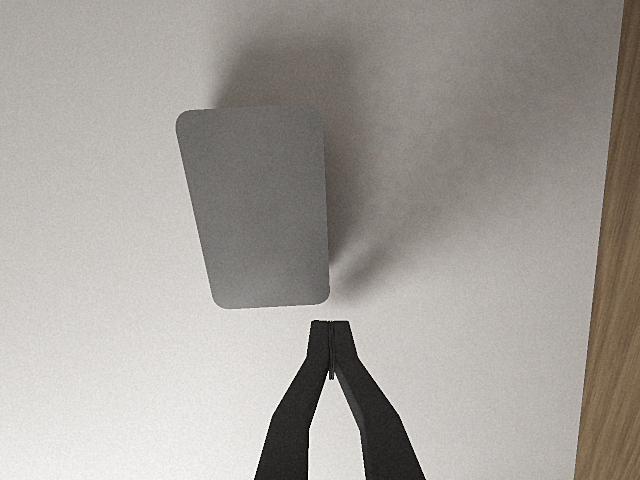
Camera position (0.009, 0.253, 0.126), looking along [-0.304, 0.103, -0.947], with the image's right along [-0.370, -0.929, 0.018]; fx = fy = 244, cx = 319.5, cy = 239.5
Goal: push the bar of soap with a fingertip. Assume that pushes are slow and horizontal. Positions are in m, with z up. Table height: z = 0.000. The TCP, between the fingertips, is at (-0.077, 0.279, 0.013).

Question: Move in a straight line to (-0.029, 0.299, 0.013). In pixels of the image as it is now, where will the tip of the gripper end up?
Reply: (258, 267)

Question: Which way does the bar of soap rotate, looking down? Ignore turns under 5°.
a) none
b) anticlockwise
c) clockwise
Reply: c
